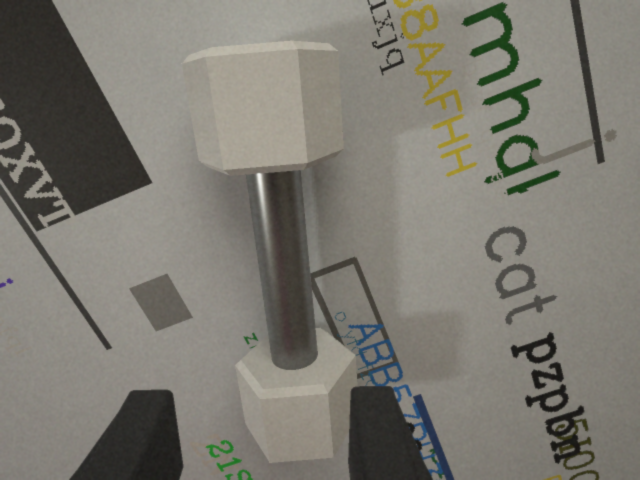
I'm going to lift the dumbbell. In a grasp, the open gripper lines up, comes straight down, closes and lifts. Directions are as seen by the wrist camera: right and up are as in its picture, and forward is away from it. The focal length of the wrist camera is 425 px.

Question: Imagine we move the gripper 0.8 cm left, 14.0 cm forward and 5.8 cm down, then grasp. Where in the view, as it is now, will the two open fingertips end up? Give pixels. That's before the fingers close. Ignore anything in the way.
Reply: [248, 421] and [317, 420]

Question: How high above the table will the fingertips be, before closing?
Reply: 2.6 cm

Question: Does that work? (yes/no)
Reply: no

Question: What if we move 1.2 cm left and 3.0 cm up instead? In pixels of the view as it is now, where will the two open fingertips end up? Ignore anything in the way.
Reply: [122, 297] and [293, 295]

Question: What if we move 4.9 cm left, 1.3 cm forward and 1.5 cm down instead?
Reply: [2, 467] and [153, 464]

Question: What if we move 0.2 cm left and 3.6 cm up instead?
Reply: [170, 270] and [340, 268]

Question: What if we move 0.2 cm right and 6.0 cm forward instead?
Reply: [239, 356] and [343, 355]

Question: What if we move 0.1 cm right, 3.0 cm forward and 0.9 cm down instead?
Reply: [216, 415] and [345, 413]

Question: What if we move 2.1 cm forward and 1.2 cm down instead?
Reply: [205, 437] and [343, 434]

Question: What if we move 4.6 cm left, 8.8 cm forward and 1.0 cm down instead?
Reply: [140, 362] and [229, 361]

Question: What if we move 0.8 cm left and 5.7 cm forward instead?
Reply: [210, 358] and [316, 356]
